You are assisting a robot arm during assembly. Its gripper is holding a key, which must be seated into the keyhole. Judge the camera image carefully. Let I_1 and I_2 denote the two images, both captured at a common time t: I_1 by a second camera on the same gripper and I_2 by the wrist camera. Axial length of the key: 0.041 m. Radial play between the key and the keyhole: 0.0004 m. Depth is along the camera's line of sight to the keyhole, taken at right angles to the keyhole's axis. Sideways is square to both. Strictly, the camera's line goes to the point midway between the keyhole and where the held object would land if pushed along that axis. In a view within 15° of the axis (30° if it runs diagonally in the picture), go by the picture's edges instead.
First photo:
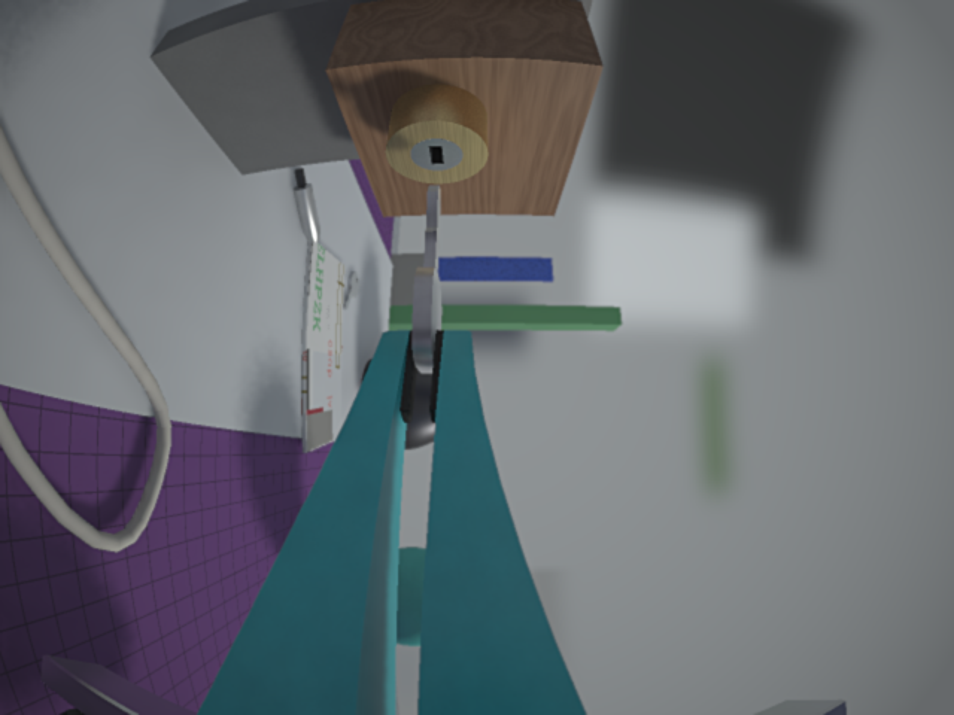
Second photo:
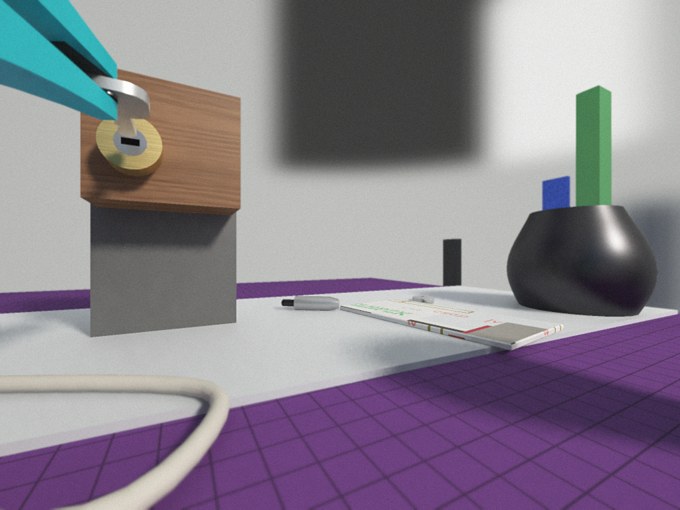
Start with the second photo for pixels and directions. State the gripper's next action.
It's lined up and straight, so push it straight in.
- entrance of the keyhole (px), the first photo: (436,155)
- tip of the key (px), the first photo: (434,187)
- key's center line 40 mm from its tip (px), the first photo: (427,365)
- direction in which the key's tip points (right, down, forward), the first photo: [0.00, -0.98, 0.19]
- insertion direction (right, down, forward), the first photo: [0.00, -0.98, 0.19]
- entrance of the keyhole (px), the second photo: (130,141)
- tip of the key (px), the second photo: (128,134)
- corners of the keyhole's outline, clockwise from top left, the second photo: (120,136), (139,139), (139,146), (120,143)
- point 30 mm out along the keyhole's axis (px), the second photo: (117,112)
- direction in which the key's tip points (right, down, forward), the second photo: [-0.47, 0.00, 0.88]
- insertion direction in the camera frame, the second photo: [-0.46, 0.00, 0.89]
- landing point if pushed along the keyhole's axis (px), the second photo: (131,141)
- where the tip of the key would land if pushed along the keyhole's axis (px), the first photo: (436,155)
